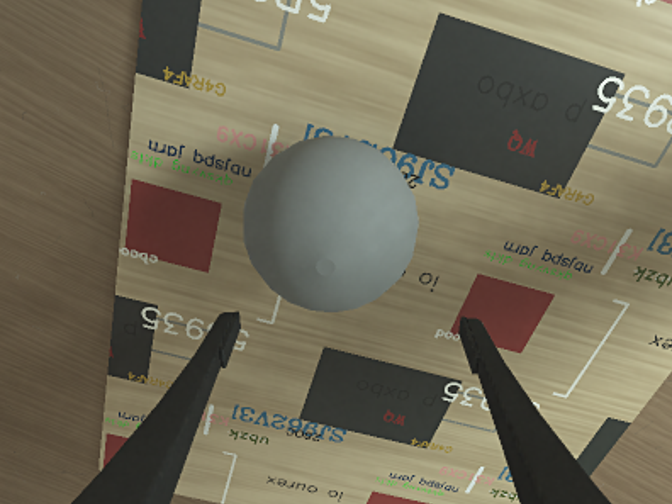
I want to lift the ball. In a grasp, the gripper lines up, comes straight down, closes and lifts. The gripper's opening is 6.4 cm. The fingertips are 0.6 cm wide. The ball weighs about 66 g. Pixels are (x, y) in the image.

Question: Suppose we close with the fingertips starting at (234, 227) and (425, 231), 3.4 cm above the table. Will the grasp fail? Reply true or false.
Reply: false
